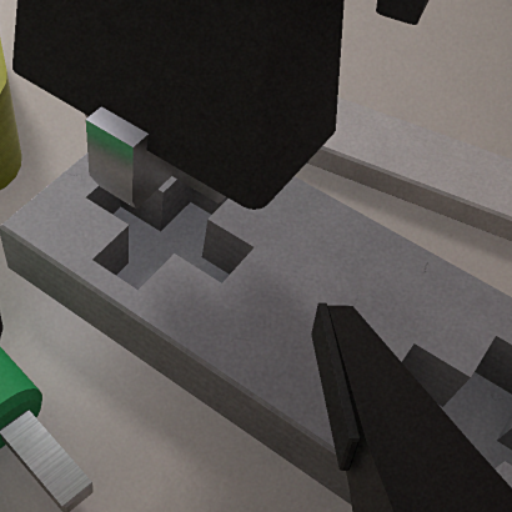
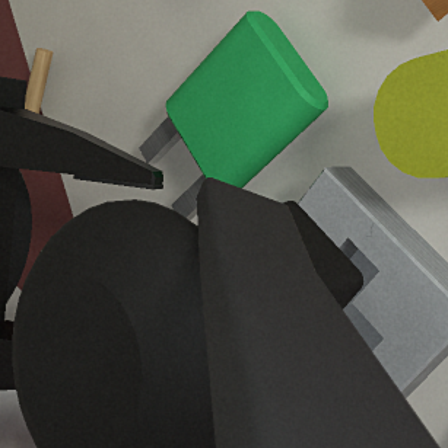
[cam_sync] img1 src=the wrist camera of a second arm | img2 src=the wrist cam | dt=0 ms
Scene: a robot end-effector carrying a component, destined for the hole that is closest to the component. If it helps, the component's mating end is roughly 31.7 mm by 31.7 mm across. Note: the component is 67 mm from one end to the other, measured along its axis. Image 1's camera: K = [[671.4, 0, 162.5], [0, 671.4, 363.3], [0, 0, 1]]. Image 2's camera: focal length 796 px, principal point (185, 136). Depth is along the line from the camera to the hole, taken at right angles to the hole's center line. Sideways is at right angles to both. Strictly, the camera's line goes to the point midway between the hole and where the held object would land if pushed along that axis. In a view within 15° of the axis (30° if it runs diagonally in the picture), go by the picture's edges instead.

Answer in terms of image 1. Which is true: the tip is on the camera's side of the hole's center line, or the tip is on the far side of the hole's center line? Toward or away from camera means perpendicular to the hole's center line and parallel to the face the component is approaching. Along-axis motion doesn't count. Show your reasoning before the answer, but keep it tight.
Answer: Image 1: tip at (167, 152), hole at (168, 222)
Image 2: tip at (292, 307), hole at (323, 300)
Let g be the gap along the axis, d the offset away from image 1's camera, and s the offset to the right in image 1
s ≈ -1.2 mm
In image 1 it looks 12.0 mm out along the axis: 0.66 g + 0.75 d + 0.01 s = 12.0
In image 2 it looks 7.3 mm out along the axis: 0.54 g - 0.75 d + 0.39 s = 7.3
Solving: g = 16.5 mm, d = 1.5 mm
Answer: Far side
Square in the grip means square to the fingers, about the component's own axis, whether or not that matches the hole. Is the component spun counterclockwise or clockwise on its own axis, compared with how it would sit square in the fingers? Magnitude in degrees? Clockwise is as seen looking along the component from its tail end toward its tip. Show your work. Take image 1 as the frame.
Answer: Across its tip, its midline runs from (107, 117) to (231, 190)
Square in the fingers, that would run from (97, 127) to (239, 179)
So it's rolled about 13° clockwise
Answer: Clockwise, 13 degrees
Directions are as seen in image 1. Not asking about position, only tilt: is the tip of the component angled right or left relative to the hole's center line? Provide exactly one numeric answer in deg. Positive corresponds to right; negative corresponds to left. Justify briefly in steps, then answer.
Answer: Tip at (167, 152)
20 mm back along its center line: (174, 52)
If it were straight, that would be at (174, 52)
The difference has a component of 0.1 px right
At about 6.54 px/mm, that's 0.1 / 6.54 = 0.0 mm
Its tail end leans asin(0.0 / 20) = 0° that way
Answer: 0
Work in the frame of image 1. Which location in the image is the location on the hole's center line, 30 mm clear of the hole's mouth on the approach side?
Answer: (179, 95)
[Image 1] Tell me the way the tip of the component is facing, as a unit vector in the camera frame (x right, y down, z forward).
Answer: [-0.05, 0.49, 0.87]
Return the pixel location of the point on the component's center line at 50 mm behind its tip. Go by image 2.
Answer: (145, 348)
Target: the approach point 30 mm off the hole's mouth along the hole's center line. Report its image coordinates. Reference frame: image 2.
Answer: (253, 320)
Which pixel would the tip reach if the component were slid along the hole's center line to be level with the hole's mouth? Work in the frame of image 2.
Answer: (329, 297)
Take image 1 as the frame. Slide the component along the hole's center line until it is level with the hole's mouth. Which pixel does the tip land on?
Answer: (162, 215)
